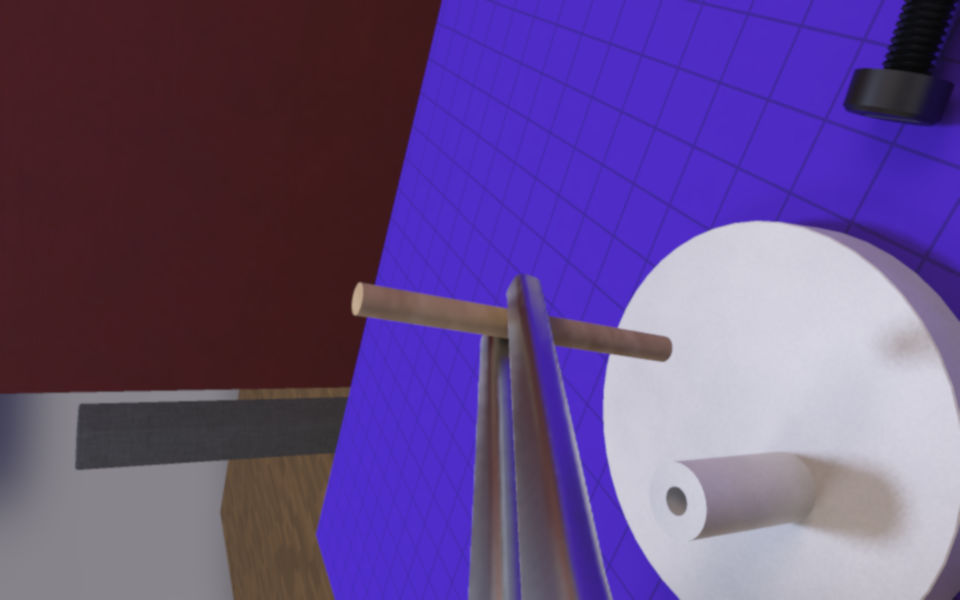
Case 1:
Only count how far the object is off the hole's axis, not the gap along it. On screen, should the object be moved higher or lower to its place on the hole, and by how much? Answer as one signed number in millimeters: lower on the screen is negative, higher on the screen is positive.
-30.7 mm

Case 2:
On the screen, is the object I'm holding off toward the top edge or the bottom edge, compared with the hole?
top

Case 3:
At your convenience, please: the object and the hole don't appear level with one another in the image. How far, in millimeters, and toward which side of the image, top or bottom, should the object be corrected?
Toward the bottom, 30.7 mm

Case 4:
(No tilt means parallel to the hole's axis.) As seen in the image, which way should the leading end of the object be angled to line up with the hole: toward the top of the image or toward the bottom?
top

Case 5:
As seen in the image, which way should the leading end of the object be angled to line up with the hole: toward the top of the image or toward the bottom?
top

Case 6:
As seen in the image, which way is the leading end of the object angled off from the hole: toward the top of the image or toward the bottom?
bottom

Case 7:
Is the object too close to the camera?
Yes.

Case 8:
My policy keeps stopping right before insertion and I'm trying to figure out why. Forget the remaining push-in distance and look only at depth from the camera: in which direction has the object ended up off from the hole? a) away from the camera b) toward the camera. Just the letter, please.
b

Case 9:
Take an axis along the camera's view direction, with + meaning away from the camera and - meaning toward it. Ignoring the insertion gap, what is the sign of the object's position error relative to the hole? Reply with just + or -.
-
